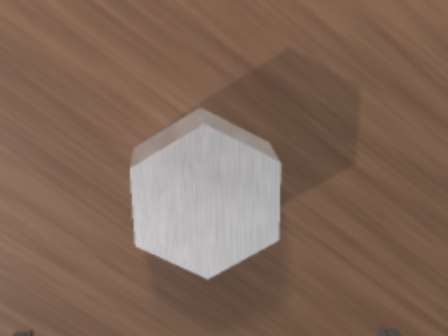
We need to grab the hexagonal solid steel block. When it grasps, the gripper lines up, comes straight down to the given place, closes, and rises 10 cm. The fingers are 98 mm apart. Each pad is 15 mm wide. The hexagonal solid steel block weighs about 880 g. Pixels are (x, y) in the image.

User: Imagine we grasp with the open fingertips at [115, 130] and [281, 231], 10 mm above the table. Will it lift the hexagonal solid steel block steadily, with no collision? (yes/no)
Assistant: yes
